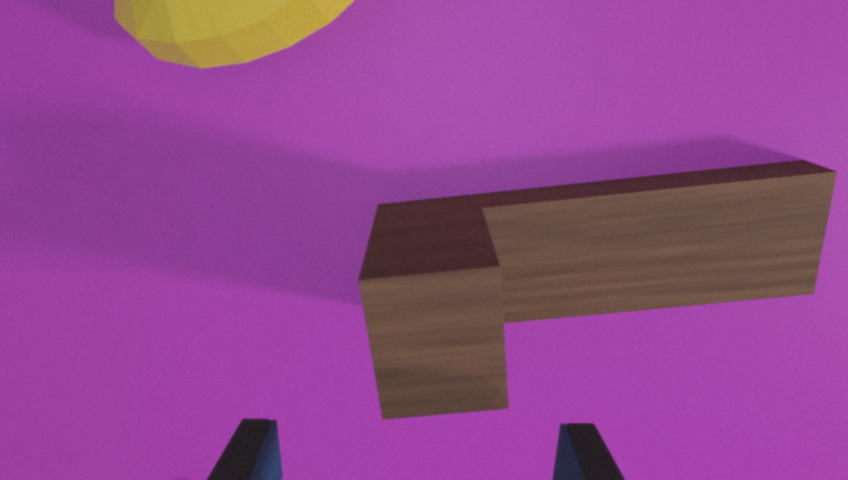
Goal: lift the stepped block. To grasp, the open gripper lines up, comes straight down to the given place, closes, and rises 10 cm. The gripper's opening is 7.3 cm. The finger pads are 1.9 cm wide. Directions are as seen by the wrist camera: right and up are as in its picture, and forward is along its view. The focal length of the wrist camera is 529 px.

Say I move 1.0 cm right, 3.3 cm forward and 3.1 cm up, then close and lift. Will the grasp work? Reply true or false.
true

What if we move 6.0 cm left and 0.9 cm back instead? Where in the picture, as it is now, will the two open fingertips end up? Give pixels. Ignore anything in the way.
(30, 461) and (324, 465)

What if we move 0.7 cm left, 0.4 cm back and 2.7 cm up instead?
(248, 350) and (531, 354)

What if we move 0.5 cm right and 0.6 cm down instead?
(297, 470) and (572, 474)

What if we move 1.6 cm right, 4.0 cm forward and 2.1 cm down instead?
(358, 464) and (572, 467)
